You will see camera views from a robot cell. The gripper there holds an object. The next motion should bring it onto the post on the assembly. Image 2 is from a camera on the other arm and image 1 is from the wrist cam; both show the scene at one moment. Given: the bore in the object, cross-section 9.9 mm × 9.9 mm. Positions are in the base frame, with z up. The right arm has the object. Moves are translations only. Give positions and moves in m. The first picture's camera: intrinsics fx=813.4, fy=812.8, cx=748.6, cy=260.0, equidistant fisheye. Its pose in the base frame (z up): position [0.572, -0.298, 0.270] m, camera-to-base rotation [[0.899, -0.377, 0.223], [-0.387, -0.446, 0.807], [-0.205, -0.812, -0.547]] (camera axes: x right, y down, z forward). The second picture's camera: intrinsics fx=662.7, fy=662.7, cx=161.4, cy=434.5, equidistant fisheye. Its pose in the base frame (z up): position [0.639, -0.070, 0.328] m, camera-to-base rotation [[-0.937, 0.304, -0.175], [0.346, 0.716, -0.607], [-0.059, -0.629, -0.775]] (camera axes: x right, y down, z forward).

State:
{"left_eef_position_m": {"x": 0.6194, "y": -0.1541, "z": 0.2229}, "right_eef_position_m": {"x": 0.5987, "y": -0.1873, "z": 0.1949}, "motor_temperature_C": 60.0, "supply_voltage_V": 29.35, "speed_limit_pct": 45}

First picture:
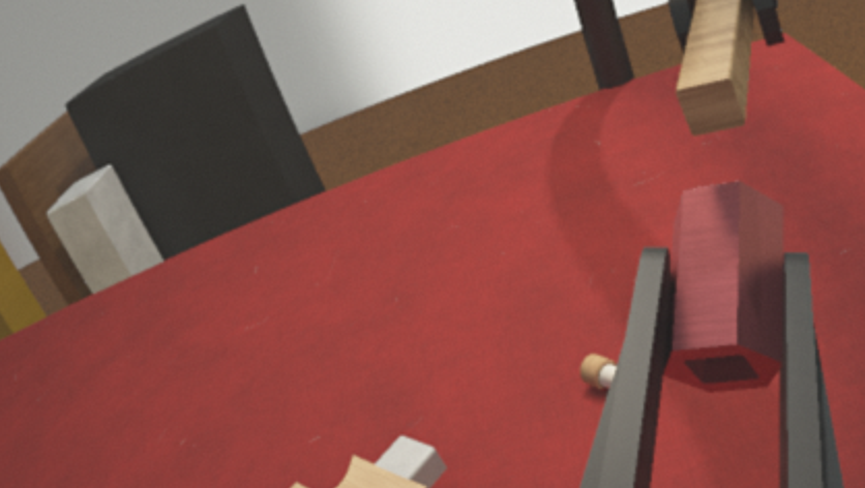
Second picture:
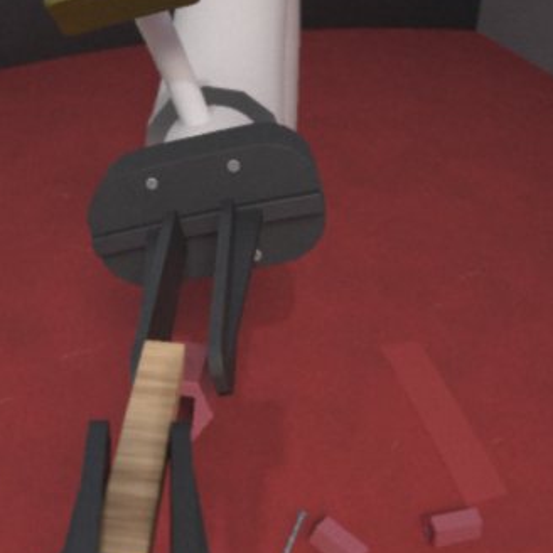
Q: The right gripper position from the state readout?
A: {"x": 0.5987, "y": -0.1873, "z": 0.1949}
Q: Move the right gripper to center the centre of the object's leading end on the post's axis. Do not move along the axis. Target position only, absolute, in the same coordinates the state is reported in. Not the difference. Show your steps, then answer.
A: Now at {"x": 0.5987, "y": -0.1873, "z": 0.1949}
Move by {"x": 0.0001, "y": -0.0032, "z": 0.0195}
x: 0.5987 + 0.0001 = 0.5988
y: -0.1873 - 0.0032 = -0.1905
z: 0.1949 + 0.0195 = 0.2144
Answer: {"x": 0.5988, "y": -0.1905, "z": 0.2144}
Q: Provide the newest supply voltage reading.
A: 29.35 V
